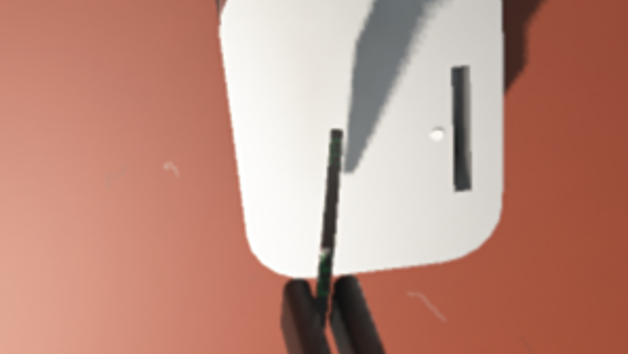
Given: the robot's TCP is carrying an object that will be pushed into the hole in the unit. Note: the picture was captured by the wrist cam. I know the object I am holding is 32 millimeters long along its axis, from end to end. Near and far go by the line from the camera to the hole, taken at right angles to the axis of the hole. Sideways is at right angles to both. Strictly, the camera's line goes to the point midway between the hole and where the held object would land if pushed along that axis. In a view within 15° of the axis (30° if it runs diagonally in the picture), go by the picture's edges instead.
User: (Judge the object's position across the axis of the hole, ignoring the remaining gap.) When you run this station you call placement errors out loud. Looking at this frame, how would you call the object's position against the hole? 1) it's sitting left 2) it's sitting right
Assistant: 1
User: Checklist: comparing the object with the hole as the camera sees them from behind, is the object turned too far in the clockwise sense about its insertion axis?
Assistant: Yes
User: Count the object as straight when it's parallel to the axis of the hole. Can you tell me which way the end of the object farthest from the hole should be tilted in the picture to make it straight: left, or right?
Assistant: Right
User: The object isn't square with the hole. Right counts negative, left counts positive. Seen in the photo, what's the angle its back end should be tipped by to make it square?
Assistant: -8°
